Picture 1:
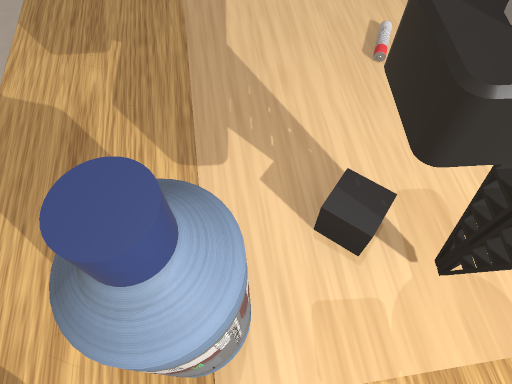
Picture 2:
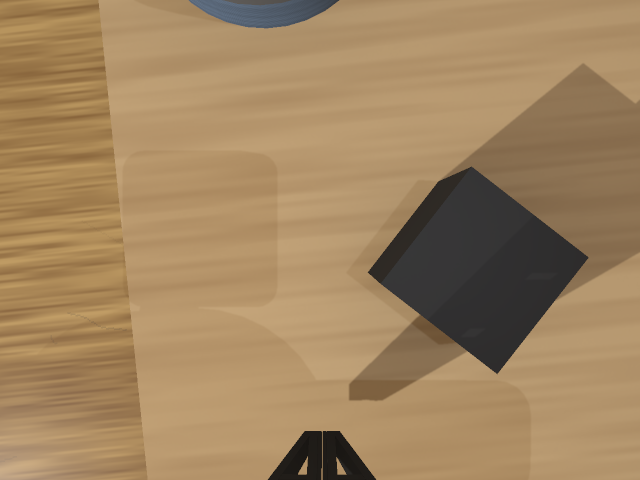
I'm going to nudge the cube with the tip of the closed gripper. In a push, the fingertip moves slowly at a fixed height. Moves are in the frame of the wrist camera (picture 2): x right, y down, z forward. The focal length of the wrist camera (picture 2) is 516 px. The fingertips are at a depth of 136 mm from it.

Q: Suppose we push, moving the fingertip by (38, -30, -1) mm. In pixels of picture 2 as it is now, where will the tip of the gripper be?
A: (467, 326)

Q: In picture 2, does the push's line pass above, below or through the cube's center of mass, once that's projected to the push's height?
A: Below it

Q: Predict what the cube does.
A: It slides, and turns counterclockwise by about 25° (seen from above).

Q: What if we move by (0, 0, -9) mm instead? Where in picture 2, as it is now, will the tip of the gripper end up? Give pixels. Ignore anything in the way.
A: (322, 454)

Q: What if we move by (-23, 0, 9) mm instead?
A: (240, 426)
